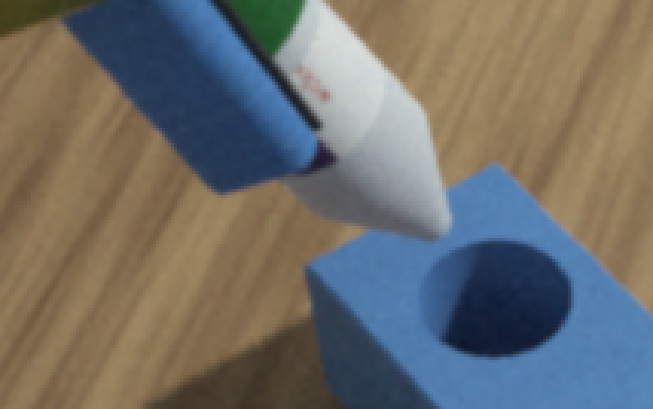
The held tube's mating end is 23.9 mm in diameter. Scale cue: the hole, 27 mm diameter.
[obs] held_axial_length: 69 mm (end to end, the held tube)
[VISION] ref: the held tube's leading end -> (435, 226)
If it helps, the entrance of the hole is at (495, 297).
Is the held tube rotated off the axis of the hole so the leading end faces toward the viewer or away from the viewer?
Away
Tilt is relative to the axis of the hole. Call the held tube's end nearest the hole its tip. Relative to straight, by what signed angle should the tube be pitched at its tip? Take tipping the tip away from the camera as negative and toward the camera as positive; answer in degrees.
+3°
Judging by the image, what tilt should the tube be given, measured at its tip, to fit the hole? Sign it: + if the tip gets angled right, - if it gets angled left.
-28°
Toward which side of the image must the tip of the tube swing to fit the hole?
Left
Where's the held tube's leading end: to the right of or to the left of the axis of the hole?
Left
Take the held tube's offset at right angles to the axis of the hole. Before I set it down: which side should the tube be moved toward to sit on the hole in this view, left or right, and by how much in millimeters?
Right, 9.1 millimeters
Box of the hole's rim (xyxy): [418, 240, 572, 358]
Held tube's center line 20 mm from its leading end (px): (368, 160)
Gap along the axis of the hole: 18.8 mm
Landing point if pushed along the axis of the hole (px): (442, 298)
